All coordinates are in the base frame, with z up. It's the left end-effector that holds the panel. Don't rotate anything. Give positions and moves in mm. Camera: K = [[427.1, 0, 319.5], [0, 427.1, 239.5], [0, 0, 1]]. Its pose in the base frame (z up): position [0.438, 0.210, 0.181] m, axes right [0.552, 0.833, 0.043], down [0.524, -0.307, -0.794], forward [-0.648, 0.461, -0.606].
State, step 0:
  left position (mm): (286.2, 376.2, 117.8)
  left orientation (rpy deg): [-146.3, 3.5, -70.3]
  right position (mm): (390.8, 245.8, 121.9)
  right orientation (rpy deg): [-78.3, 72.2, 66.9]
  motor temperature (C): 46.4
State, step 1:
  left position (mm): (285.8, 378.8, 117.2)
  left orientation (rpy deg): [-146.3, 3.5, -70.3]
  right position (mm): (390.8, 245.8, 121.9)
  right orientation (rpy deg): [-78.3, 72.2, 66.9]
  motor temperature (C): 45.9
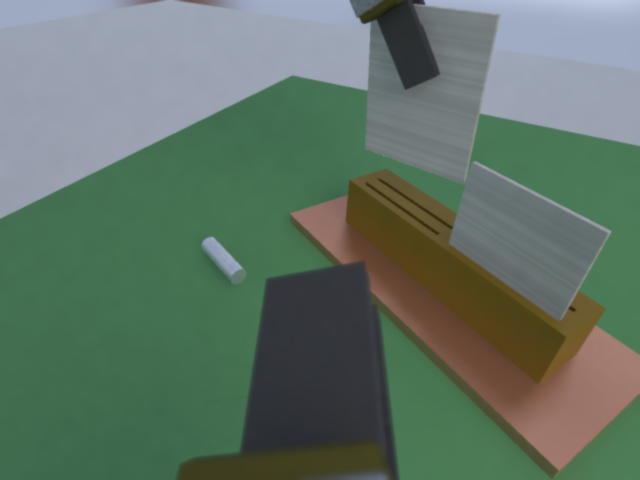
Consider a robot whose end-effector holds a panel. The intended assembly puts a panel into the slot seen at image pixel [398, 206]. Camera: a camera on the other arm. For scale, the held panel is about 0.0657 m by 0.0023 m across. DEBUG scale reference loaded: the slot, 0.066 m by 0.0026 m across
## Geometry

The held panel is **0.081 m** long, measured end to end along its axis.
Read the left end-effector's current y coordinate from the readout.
378.8
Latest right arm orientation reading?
[-78.3, 72.2, 66.9]
